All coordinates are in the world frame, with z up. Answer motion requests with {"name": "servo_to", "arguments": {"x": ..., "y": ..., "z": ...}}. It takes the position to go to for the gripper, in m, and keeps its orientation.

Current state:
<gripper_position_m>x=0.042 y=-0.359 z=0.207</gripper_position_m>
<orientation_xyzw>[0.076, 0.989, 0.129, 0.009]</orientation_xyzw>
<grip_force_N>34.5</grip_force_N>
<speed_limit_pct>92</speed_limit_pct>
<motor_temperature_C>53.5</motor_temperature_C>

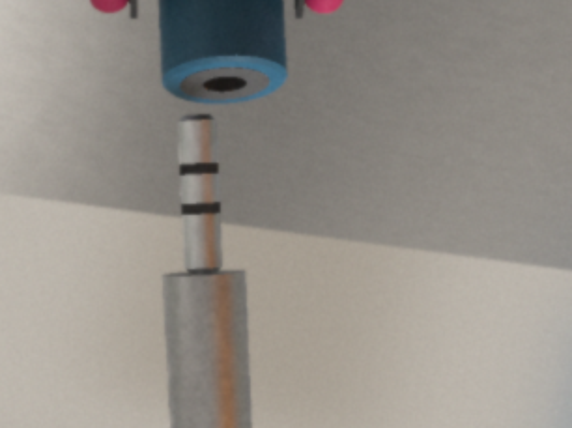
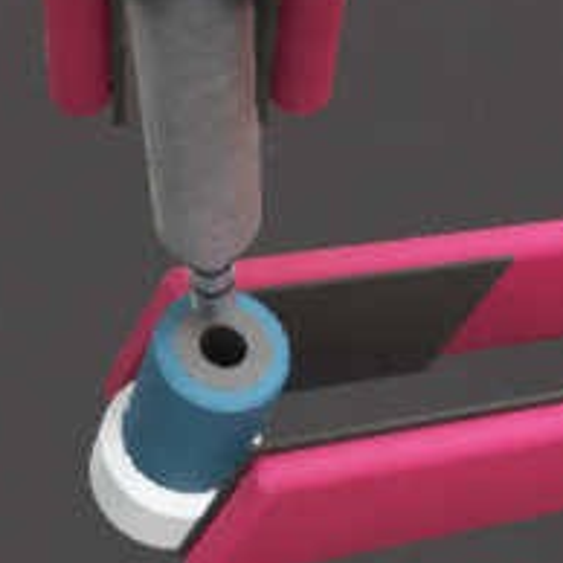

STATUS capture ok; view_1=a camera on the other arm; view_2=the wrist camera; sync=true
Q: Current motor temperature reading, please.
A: 53.5 C
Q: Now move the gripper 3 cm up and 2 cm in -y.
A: {"name": "servo_to", "arguments": {"x": 0.042, "y": -0.379, "z": 0.237}}
